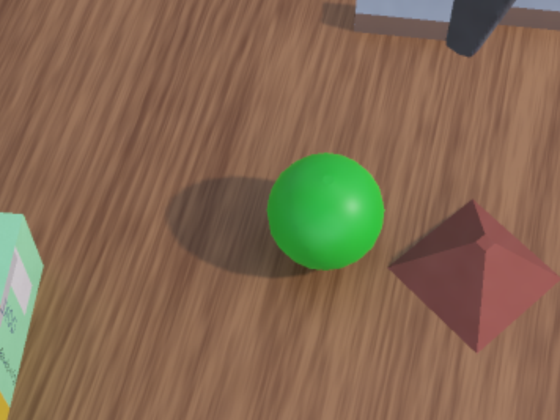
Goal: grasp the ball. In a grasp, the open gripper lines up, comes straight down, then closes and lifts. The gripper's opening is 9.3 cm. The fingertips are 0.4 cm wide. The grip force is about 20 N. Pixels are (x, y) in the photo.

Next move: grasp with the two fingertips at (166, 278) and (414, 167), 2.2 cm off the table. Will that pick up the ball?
Yes
